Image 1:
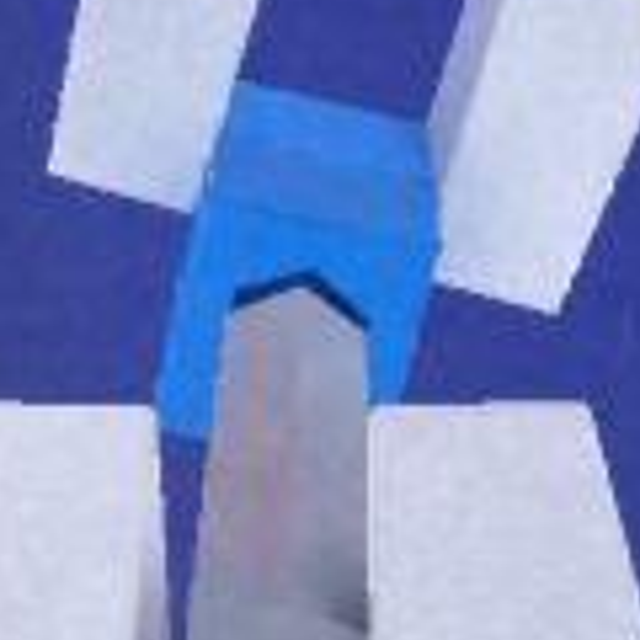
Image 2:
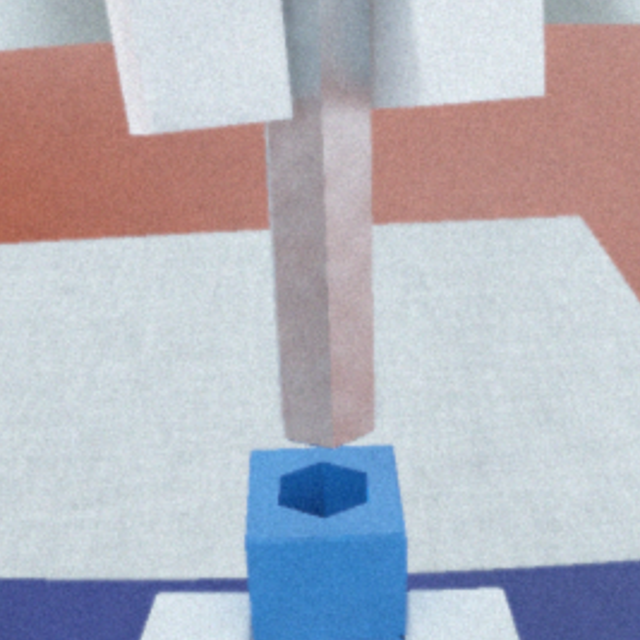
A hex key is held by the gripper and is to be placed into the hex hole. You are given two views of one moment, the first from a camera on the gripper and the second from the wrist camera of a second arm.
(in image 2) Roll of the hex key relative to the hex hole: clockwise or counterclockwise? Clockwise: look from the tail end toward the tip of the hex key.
counterclockwise
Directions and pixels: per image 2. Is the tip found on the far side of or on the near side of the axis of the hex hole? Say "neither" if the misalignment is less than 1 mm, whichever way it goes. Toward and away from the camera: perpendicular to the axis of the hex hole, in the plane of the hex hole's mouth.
near side
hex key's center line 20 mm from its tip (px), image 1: (282, 505)
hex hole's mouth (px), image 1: (293, 341)
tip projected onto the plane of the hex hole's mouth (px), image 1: (293, 305)
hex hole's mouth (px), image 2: (323, 488)
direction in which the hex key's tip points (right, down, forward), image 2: [0.02, 0.91, 0.41]
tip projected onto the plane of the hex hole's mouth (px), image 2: (330, 501)
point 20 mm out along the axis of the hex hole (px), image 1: (286, 477)
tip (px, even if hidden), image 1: (290, 357)
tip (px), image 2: (327, 426)
